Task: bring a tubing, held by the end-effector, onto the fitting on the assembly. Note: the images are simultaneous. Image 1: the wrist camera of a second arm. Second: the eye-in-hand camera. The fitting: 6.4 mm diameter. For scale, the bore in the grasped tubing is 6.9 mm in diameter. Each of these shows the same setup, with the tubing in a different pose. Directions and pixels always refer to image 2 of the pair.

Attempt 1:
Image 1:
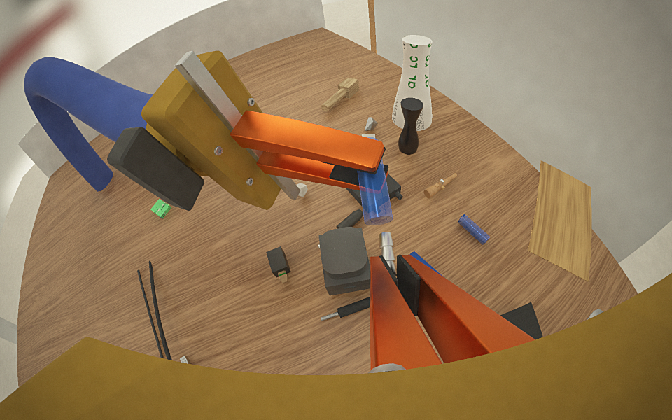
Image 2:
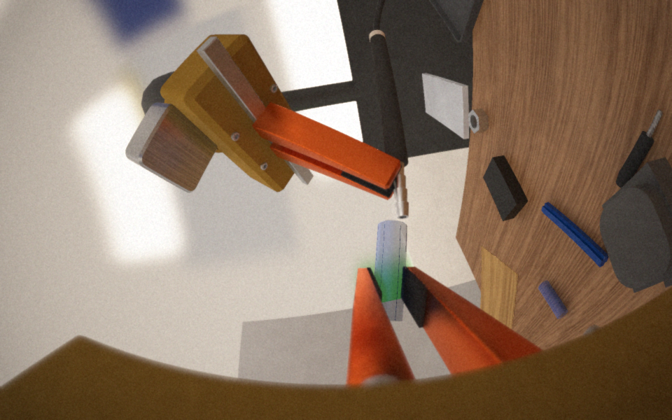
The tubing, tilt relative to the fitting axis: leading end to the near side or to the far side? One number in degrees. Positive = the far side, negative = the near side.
4
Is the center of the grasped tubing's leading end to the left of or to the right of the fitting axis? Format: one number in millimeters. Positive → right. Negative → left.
-5
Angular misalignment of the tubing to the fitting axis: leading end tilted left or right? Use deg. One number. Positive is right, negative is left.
6
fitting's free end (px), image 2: (402, 217)

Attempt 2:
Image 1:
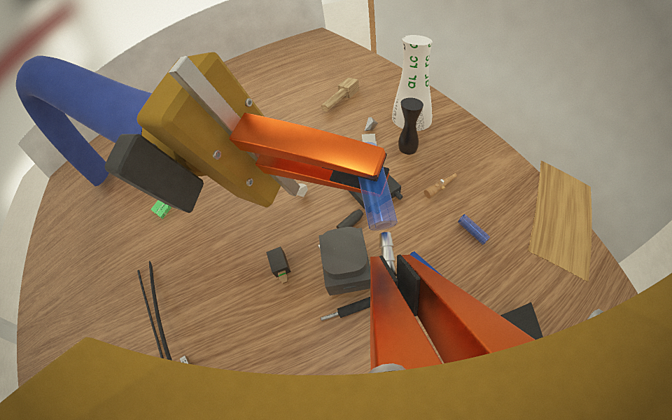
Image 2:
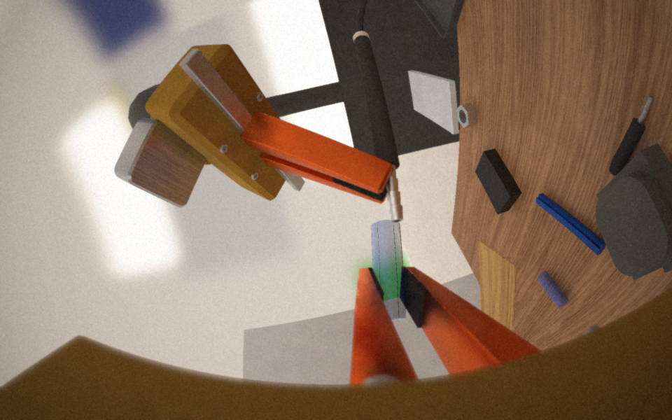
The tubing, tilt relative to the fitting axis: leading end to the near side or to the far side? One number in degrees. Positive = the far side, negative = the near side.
7
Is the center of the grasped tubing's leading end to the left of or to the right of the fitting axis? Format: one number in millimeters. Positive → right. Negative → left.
-5
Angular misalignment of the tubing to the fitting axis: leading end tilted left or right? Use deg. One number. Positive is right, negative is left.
3
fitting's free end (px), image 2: (397, 220)
